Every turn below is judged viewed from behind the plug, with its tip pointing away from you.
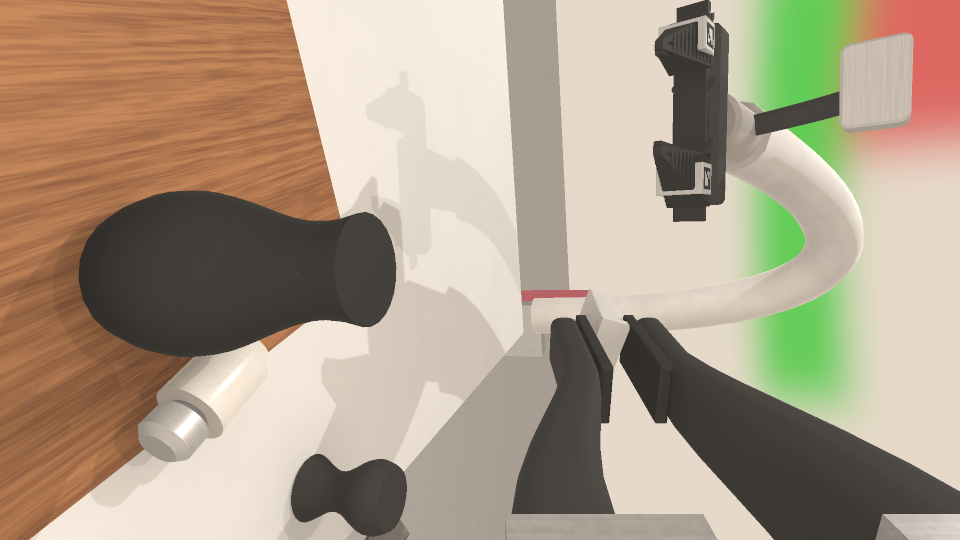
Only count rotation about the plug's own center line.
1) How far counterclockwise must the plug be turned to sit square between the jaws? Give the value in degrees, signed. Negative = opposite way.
15
